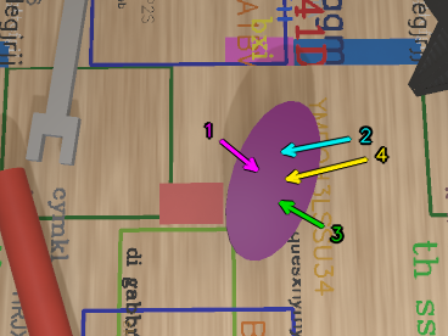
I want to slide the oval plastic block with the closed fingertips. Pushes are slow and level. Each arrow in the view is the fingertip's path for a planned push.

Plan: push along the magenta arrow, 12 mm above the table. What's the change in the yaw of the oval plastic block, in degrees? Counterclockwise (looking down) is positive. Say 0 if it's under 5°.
0
